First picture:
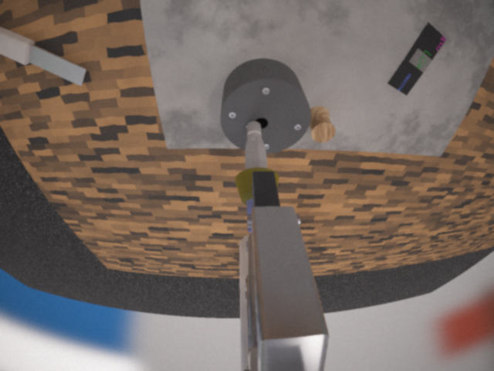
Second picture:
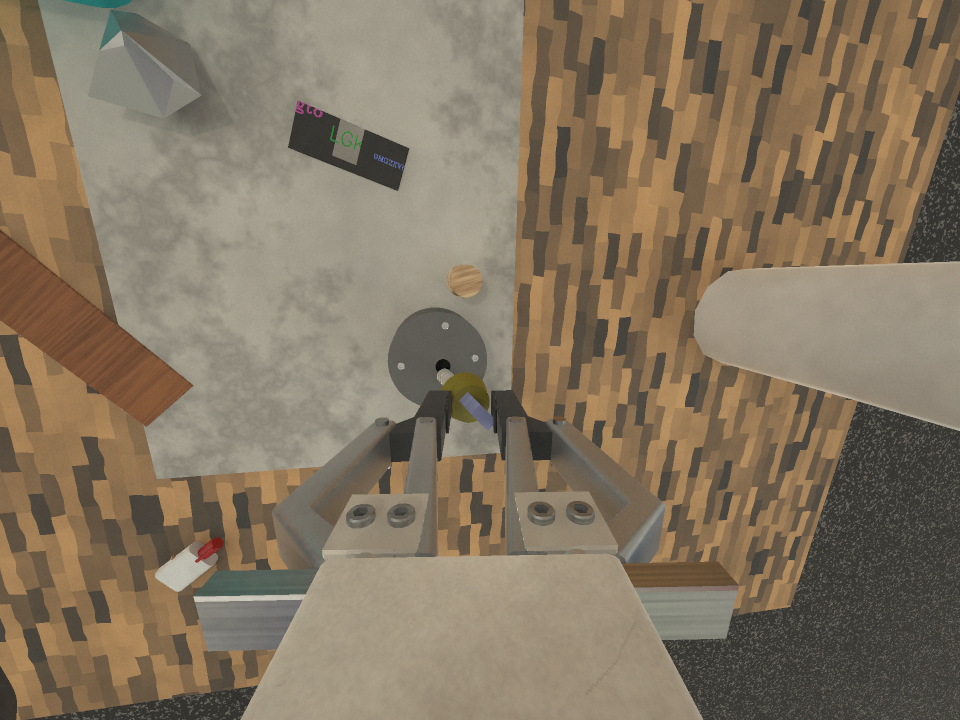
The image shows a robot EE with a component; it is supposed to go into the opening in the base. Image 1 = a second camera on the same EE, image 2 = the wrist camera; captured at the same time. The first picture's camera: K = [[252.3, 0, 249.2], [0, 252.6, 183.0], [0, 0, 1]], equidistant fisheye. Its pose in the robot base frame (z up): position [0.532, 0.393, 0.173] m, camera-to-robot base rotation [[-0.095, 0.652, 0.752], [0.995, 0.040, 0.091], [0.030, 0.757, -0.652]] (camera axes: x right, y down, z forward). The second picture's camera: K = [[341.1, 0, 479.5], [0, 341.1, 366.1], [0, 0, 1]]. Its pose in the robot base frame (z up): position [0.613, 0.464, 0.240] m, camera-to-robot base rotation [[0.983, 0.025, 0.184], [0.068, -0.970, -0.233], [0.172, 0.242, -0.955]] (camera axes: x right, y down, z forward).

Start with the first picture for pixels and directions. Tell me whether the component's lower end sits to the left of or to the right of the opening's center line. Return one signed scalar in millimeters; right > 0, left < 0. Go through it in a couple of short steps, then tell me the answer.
Tip at (253, 126), opening at (261, 123)
Gap along the axis ≈ 2.7 mm
Pushed straight in, it lands at (253, 123)
Its miss has a component of 7.8 px left
Scale that way ≈ 1.5 px/mm
Offset = 7.8 / 1.5 = 5.2 mm
Answer: -5.2

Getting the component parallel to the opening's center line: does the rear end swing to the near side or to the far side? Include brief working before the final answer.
Tip at (253, 126)
30 mm back along its center line: (255, 162)
If it were straight, that would be at (255, 157)
The difference has a component of 6.1 px to the far side
At about 1.24 px/mm, that's 6.1 / 1.24 = 4.9 mm
Its rear end leans asin(4.9 / 30) = 9° that way, so its tip points to the near side
Answer: near side
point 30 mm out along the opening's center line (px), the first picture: (264, 153)
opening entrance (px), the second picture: (443, 366)
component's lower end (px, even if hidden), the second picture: (444, 375)
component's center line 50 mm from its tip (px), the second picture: (468, 401)
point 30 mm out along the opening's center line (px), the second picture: (446, 380)
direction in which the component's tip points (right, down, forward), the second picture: [-0.33, -0.22, 0.92]
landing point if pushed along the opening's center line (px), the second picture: (443, 374)
